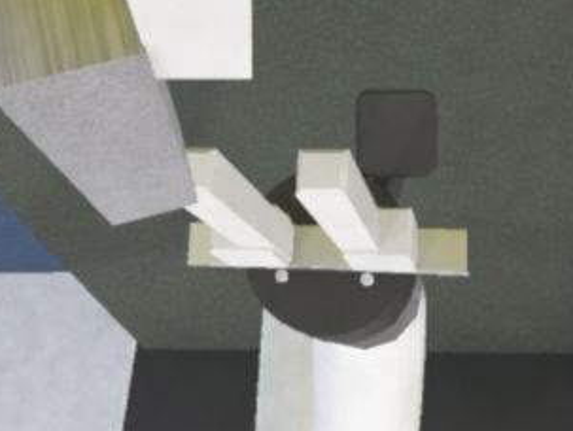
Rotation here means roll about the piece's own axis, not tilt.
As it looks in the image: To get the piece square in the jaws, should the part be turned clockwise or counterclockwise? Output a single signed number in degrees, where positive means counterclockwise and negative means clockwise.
-15
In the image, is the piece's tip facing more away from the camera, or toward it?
Away
